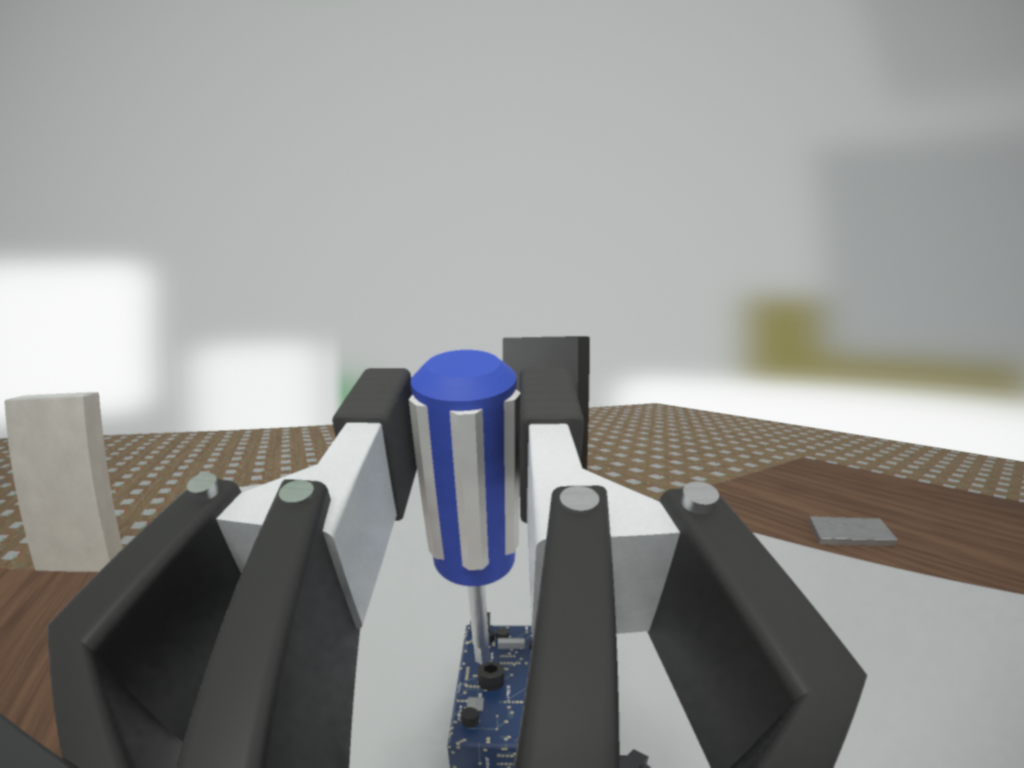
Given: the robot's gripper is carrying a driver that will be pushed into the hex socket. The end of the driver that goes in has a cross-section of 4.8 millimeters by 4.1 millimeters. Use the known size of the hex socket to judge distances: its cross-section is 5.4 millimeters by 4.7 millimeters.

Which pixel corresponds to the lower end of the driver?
[482, 658]
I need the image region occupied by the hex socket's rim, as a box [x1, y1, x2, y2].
[483, 664, 497, 673]
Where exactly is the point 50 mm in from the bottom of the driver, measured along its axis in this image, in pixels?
[473, 552]
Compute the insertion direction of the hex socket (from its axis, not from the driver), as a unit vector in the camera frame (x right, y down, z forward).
[0.00, 1.00, 0.09]
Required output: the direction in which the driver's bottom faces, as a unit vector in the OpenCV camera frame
[0.00, 0.90, 0.43]
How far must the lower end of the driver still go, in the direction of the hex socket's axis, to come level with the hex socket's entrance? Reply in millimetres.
11.8 mm
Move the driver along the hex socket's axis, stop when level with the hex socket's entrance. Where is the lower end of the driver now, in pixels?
[483, 685]
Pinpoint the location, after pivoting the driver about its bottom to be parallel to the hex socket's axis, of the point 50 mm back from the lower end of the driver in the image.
[478, 516]
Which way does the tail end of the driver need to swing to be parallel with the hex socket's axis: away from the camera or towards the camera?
away
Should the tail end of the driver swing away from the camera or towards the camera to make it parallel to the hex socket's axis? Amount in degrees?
away, 20.1 degrees
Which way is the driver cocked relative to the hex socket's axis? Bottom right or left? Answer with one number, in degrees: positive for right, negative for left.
1.4
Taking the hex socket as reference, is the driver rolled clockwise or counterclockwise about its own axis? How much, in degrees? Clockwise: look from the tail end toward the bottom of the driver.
Unclear from this view: probably between 15.0 degrees clockwise and 13.0 degrees counterclockwise. A closer look or another angle would help.
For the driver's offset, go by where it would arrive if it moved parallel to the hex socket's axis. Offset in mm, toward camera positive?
9.1 mm
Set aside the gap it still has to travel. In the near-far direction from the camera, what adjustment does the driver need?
Move it farther from the camera.
